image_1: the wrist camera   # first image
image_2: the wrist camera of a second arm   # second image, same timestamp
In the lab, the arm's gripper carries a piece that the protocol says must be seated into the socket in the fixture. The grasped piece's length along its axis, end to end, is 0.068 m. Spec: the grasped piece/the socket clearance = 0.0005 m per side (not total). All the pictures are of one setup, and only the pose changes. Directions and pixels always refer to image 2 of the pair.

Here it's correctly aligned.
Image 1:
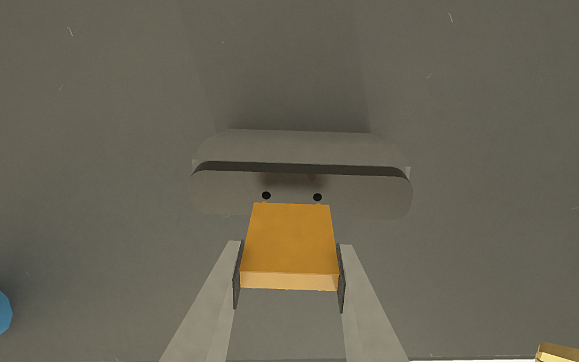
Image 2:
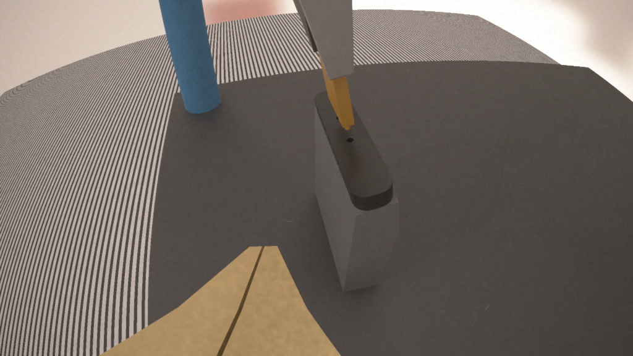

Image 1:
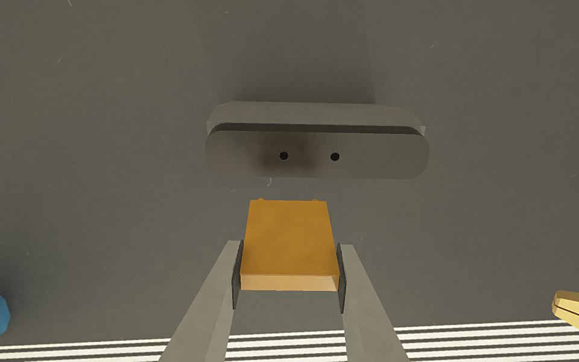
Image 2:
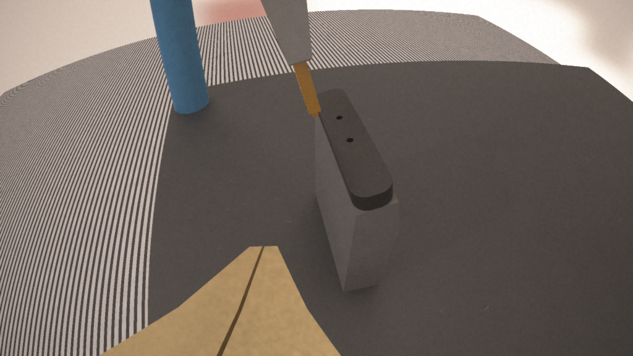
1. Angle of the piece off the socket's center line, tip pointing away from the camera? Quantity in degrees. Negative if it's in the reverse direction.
0
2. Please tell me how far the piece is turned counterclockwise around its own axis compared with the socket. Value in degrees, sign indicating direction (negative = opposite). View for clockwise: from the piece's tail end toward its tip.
0

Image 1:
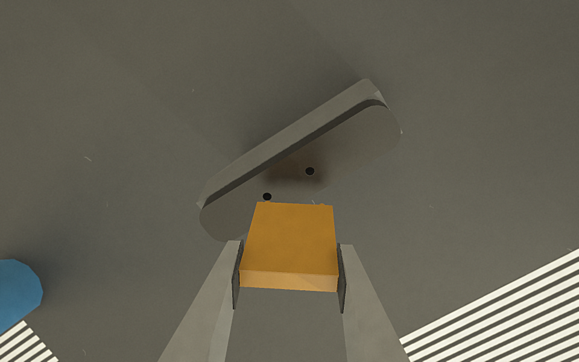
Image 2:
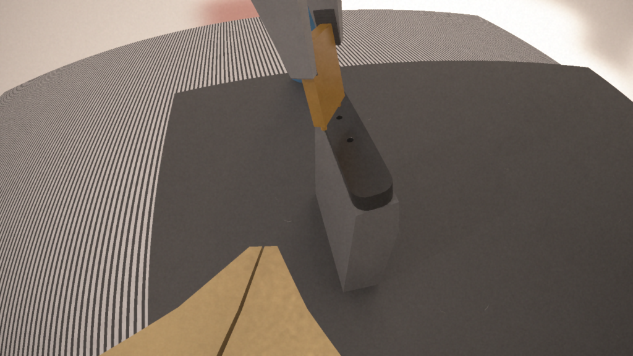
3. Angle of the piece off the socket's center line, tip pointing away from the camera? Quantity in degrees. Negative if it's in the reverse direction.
-2
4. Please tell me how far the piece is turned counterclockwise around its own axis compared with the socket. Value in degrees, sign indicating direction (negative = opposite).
-35

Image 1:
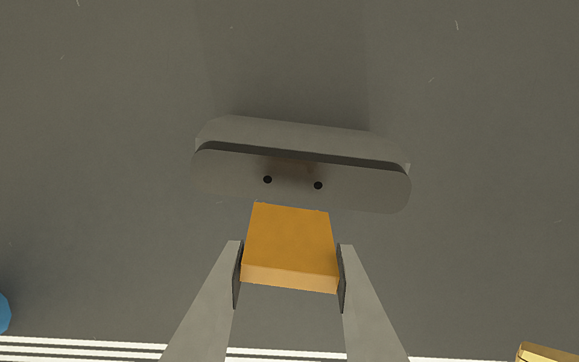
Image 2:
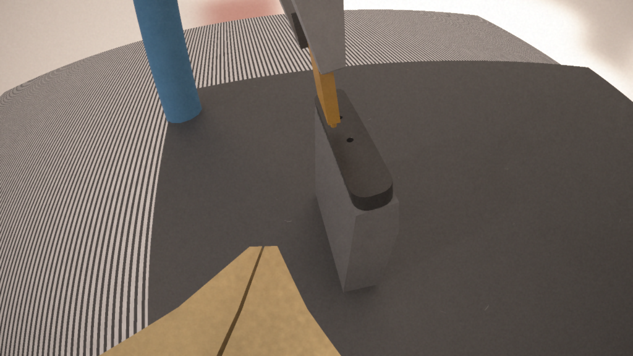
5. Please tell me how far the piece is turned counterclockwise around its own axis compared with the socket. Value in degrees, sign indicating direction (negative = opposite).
-2

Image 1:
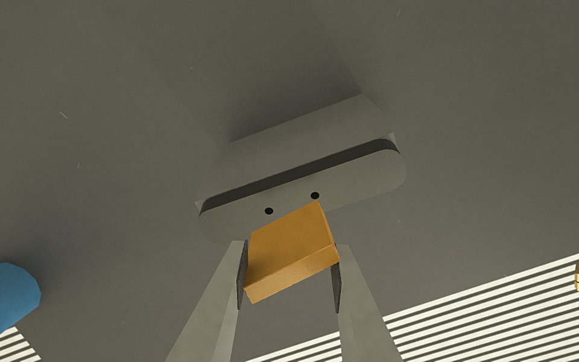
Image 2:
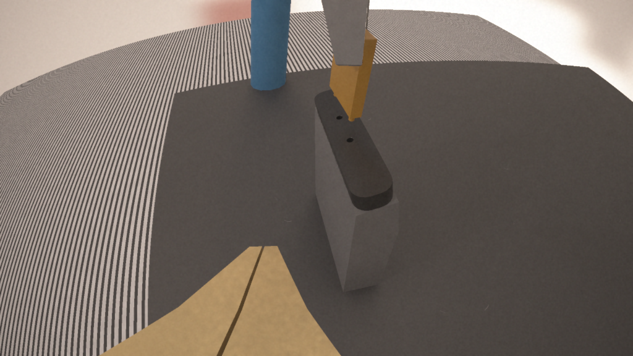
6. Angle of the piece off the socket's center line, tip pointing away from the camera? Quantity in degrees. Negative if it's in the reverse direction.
4
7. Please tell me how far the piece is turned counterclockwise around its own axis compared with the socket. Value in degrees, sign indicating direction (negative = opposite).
6
